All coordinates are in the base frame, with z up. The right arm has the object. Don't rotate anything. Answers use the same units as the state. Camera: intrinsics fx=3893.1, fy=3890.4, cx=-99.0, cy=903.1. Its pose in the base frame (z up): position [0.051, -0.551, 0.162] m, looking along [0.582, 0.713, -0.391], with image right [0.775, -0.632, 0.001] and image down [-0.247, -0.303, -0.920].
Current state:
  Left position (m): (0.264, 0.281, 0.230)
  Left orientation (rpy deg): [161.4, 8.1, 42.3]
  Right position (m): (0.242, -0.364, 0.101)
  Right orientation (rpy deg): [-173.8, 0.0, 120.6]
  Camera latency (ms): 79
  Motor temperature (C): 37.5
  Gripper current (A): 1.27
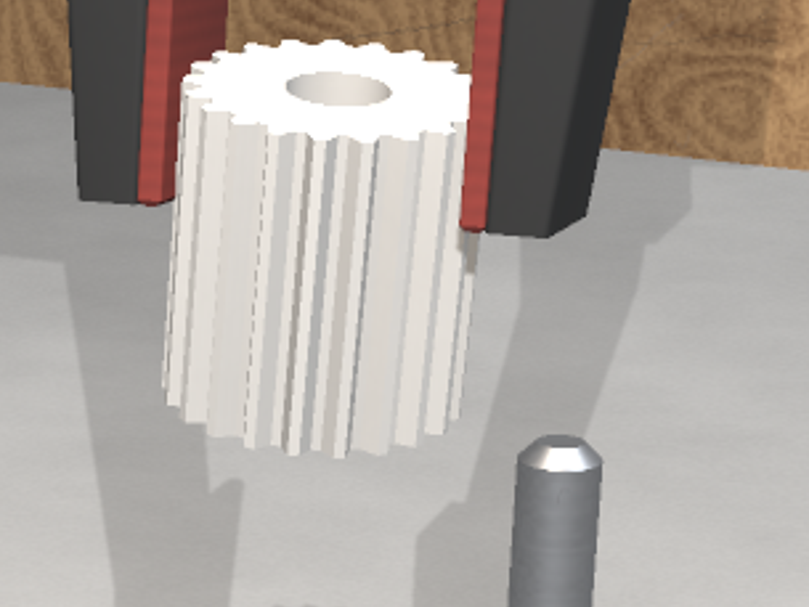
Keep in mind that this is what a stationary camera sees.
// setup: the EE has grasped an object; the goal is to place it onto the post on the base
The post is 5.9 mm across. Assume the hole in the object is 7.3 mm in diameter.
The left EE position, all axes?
(0.264, 0.281, 0.230)
